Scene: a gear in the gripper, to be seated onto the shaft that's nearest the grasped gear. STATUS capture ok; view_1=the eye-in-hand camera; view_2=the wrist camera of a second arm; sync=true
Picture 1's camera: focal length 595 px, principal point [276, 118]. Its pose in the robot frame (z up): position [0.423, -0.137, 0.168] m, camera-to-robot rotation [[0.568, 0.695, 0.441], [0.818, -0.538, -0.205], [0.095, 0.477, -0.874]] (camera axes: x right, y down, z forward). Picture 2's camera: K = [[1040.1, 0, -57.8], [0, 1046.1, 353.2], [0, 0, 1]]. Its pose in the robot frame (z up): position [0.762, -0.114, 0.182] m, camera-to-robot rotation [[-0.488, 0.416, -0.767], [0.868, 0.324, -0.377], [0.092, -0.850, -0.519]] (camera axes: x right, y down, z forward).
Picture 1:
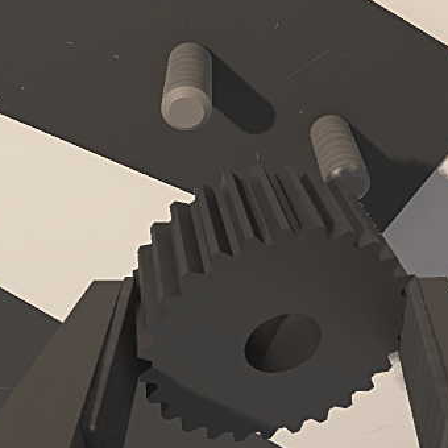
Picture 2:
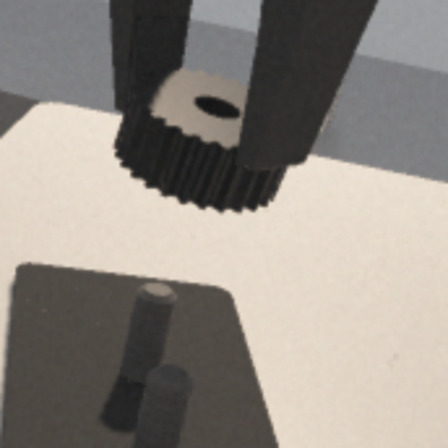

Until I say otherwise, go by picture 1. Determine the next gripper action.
Swing the gear's back end 9° to the left, pivoting on its leading end. Move the gear 14.6 mm to the left and 8.9 mm nearer to the camera. Then push it straight on.
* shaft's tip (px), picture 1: [186, 112]
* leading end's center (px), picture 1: [258, 269]
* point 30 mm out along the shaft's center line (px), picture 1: [180, 182]
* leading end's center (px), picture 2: [194, 167]
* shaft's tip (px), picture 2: [157, 288]
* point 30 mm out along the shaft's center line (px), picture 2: [178, 198]
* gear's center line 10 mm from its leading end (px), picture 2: [206, 134]
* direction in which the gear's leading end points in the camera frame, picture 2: [-0.18, 0.76, 0.62]
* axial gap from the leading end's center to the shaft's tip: 46.1 mm
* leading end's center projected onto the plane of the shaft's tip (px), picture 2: [160, 315]
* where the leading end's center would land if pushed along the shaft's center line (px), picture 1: [245, 142]
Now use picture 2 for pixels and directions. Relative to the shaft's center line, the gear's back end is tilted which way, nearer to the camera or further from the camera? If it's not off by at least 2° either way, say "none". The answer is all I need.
nearer
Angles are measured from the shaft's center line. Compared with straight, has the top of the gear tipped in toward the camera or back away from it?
It has tipped 6 degrees in toward the camera.
